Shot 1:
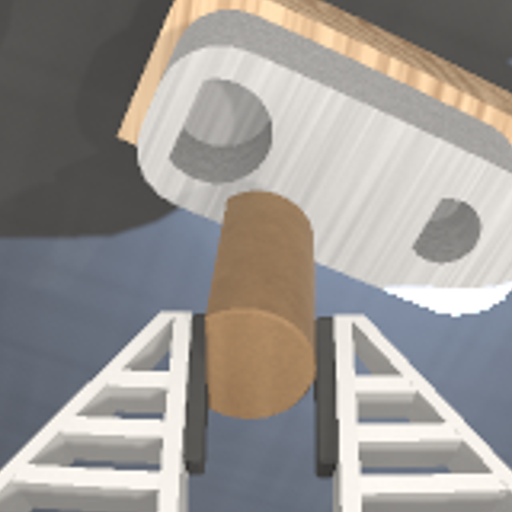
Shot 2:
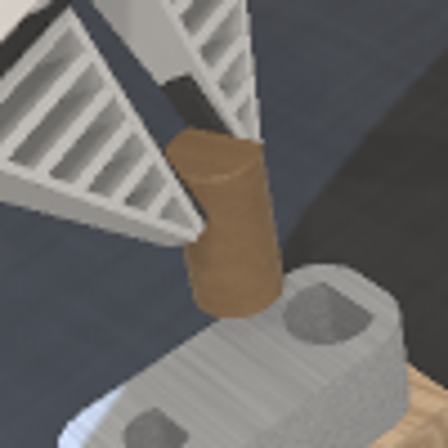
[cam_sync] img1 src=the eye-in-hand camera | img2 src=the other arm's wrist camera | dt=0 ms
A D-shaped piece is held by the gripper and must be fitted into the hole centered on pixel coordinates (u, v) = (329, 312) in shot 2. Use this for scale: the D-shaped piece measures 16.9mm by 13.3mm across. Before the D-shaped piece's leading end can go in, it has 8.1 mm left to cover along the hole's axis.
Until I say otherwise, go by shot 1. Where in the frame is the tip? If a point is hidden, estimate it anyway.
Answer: (258, 239)
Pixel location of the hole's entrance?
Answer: (216, 132)
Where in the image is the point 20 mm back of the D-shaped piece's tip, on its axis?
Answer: (251, 312)
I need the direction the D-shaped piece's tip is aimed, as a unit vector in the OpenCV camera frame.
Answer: [0.02, -0.47, 0.88]
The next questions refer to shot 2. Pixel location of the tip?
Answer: (239, 289)
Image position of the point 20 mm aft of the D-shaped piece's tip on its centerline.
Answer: (222, 204)
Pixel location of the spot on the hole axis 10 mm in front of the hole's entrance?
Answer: (322, 272)
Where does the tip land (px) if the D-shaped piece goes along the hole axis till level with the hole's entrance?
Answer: (246, 321)
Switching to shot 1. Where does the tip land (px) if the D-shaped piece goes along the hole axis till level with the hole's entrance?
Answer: (260, 214)
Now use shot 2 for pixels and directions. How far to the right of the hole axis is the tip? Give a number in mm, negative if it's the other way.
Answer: -15.6
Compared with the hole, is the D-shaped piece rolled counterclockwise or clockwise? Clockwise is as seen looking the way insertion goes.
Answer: Counterclockwise
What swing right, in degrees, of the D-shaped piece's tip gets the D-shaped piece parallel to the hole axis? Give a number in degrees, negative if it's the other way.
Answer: 1
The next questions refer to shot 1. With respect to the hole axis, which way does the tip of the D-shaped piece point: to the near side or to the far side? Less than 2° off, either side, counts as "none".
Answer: none
